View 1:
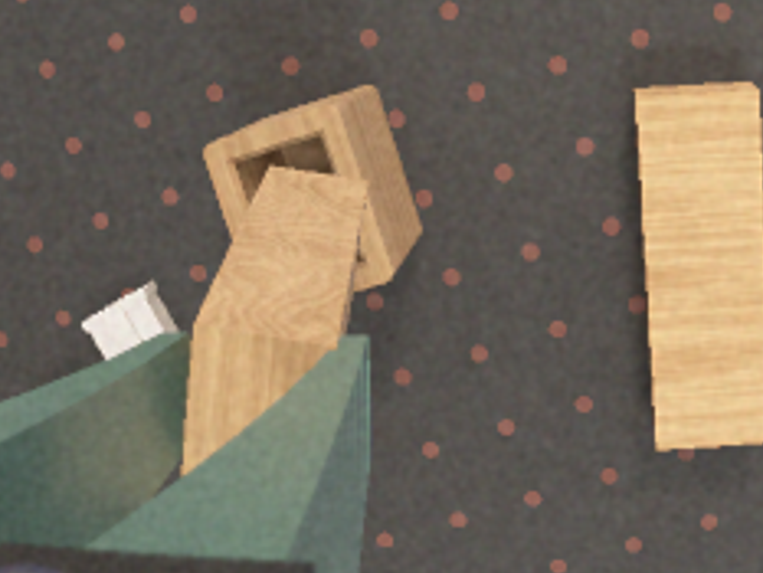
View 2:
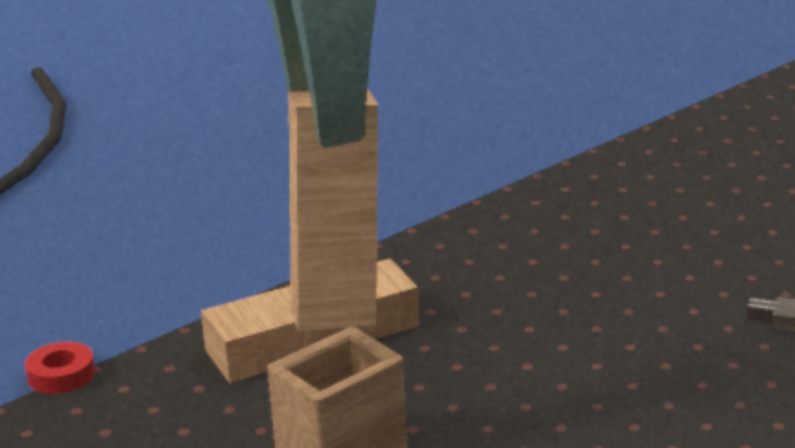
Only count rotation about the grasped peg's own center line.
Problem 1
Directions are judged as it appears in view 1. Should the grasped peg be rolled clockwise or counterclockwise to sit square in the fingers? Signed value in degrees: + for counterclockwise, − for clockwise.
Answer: 11
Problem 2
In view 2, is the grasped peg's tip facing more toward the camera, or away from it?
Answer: away
